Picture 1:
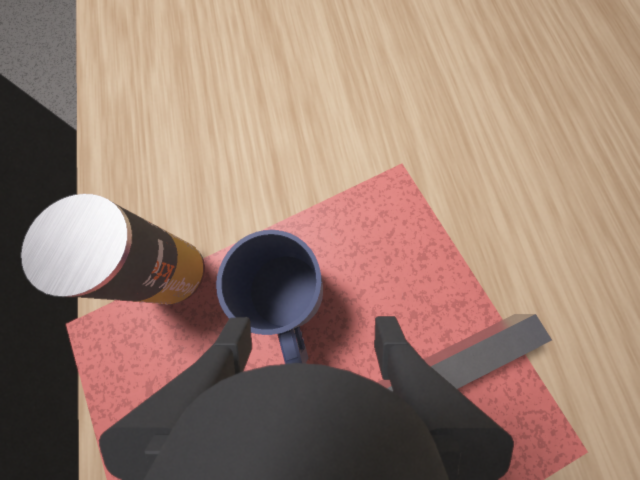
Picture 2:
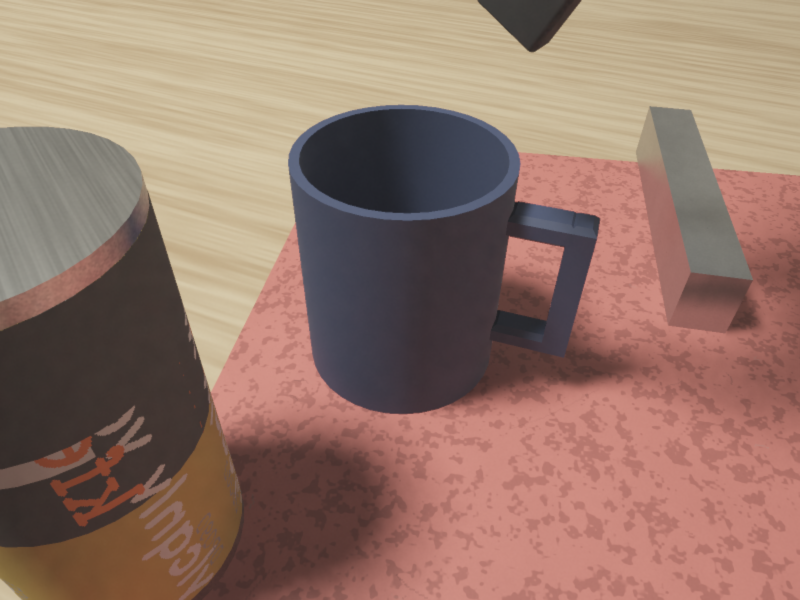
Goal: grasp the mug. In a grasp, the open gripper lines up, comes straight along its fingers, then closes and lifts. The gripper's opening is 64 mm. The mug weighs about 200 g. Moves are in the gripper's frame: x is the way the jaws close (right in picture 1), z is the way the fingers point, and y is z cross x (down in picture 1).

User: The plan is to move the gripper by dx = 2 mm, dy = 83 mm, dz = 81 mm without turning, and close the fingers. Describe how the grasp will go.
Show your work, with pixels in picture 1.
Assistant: Open fingertips: [284, 364] and [358, 364]
Their height above the table: 26 mm
Way in: clear.
The fingers overlap it by 10 mm from their tips.
They meet a corner or a slope.
That's too steep for friction to hold.
Answer: It slips out as the fingers close.
